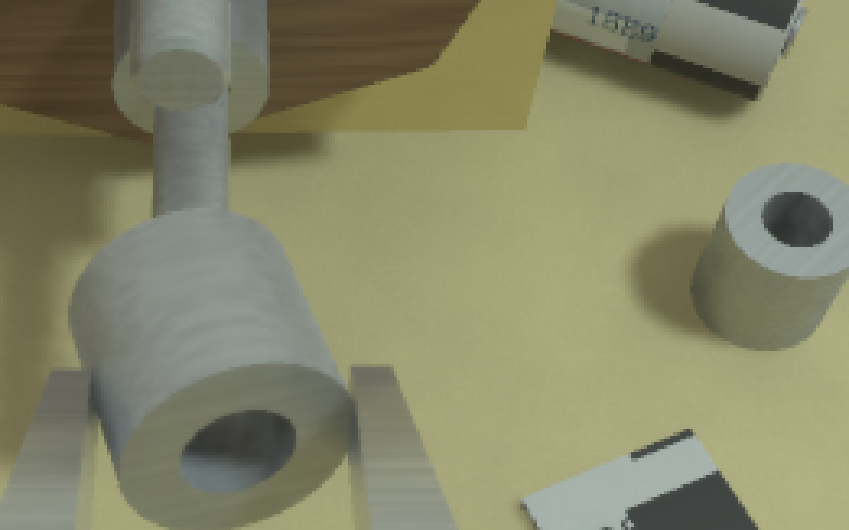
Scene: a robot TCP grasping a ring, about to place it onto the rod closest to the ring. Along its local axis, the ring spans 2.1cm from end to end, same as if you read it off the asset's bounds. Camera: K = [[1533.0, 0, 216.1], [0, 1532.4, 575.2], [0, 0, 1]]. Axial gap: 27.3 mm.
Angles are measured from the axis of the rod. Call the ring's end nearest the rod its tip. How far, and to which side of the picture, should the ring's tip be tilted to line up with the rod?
15° to the right
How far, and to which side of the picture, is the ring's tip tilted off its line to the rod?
15° to the left
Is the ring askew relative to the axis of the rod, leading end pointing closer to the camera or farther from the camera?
farther
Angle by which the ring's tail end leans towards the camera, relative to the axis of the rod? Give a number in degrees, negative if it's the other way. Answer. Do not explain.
11
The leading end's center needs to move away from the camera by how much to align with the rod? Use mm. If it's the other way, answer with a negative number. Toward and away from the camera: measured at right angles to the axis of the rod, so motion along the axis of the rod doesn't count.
-1.4
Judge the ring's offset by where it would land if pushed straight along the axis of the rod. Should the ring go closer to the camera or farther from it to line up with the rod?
Closer
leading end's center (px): (179, 297)
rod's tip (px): (180, 80)
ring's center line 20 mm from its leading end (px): (234, 442)
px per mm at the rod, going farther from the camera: 6.7
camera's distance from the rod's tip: 17.4 cm
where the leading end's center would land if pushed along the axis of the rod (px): (180, 89)
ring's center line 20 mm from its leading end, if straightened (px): (178, 471)
